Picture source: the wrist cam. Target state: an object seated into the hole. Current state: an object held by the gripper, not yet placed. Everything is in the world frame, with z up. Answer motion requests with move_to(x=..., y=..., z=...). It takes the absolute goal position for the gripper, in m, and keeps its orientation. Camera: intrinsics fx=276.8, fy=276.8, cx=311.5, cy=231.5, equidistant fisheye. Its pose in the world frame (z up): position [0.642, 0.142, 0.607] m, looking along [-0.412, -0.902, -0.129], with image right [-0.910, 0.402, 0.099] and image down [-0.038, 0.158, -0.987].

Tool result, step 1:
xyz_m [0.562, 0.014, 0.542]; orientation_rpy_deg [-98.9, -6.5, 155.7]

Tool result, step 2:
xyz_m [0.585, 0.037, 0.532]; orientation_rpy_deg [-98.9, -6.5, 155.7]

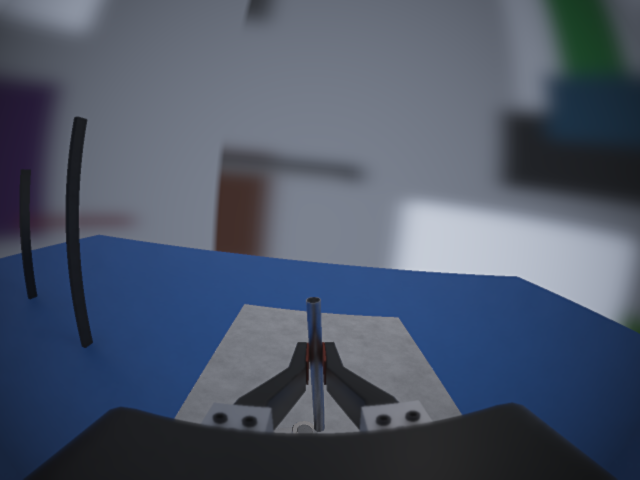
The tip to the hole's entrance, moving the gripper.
move_to(x=0.594, y=0.036, z=0.531)
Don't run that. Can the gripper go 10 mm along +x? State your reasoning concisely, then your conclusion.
Now at [0.585, 0.037, 0.532]
Move by [0.010, 0.000, 0.000]
x: 0.585 + 0.010 = 0.595
y: 0.037 + 0.000 = 0.037
z: 0.532 + 0.000 = 0.532
Final answer: move_to(x=0.595, y=0.037, z=0.532)
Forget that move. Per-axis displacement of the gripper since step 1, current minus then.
[0.023, 0.023, -0.010]
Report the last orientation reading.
[-98.9, -6.5, 155.7]
